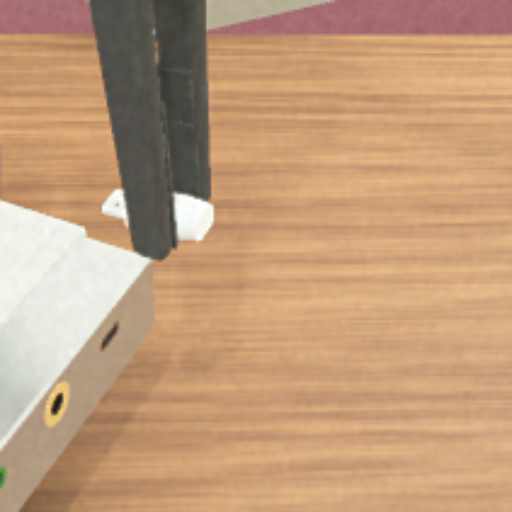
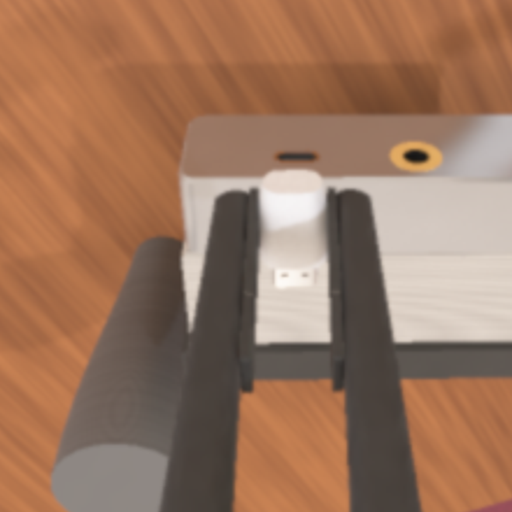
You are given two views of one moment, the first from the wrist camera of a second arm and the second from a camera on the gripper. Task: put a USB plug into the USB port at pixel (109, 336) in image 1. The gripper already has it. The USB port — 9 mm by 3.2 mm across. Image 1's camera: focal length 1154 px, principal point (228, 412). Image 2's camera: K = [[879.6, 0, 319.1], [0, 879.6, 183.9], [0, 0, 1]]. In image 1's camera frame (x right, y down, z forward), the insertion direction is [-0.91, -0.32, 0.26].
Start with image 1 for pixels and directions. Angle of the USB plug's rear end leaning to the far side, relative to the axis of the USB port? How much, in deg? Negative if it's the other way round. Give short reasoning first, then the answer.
Tip at (109, 201)
20 mm back along its center line: (185, 218)
If it were straight, that would be at (185, 225)
The difference has a component of 1.7 px to the near side
At about 1.5 px/mm, that's 1.7 / 1.5 = 1.1 mm
Its rear end leans asin(1.1 / 20) = 3° that way, so its tip points to the far side
Final answer: -3
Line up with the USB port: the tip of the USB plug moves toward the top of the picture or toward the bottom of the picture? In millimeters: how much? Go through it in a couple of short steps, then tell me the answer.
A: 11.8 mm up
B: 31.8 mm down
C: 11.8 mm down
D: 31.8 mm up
Tip at (109, 201), USB port at (109, 336)
Gap along the axis ≈ 1.8 mm
Pushed straight in, it lands at (102, 199)
Its miss has a component of 127.6 px toward the top of the picture
Scale that way ≈ 4.01 px/mm
Offset = 127.6 / 4.01 = 31.8 mm
Final answer: B
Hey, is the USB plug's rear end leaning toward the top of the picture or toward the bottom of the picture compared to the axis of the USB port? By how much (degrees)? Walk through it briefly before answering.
Tip at (109, 201)
20 mm back along its center line: (185, 218)
If it were straight, that would be at (185, 225)
The difference has a component of 6.1 px toward the top of the picture
At about 4.37 px/mm, that's 6.1 / 4.37 = 1.4 mm
Its rear end leans asin(1.4 / 20) = 4° that way, so its tip points toward the bottom of the picture
Final answer: 4 degrees up
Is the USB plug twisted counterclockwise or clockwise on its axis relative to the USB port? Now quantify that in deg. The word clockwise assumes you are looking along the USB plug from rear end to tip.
0 degrees
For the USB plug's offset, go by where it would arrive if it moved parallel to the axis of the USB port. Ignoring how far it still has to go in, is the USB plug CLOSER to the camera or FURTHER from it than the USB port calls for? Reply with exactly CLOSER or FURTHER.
CLOSER
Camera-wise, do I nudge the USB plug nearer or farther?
farther
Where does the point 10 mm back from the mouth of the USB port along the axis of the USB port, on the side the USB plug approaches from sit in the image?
(143, 348)
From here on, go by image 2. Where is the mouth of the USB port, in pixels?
(296, 156)
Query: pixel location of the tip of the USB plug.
(294, 282)
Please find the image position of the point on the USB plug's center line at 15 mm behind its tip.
(293, 224)
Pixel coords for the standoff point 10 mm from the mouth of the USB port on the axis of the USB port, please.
(296, 119)
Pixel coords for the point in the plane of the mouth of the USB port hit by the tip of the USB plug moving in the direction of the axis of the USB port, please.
(294, 289)
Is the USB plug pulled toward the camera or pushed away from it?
pulled
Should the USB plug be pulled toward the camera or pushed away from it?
pushed
